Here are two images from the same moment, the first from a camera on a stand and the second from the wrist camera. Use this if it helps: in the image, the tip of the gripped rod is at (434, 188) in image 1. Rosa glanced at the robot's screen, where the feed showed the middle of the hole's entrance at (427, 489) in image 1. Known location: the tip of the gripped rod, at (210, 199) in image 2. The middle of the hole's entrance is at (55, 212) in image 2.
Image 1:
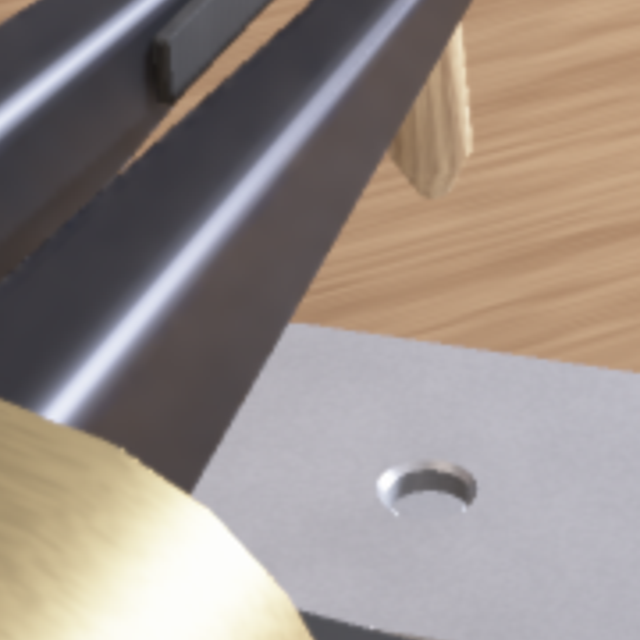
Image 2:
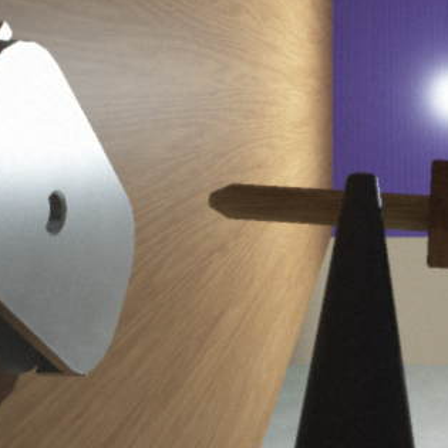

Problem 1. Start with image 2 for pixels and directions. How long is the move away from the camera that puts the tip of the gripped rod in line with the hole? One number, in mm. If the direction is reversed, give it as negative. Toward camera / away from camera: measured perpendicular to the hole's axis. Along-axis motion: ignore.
-2.1
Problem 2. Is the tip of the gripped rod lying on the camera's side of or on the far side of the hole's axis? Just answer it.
far side
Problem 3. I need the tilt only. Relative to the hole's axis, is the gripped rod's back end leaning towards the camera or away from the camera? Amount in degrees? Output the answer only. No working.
4 deg towards
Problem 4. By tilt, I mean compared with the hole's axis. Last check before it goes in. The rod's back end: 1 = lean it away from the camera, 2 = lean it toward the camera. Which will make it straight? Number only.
1
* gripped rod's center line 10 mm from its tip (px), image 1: (425, 100)
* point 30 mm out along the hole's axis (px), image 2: (195, 212)
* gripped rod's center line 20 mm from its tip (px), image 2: (301, 205)
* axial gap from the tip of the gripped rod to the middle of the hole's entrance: 32.6 mm
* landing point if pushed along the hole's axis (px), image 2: (61, 199)
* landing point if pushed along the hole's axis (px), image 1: (441, 469)
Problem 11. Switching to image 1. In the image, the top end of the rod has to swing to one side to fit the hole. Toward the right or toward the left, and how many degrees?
Toward the right, 3°
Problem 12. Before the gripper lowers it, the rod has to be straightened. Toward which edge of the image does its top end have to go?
Right
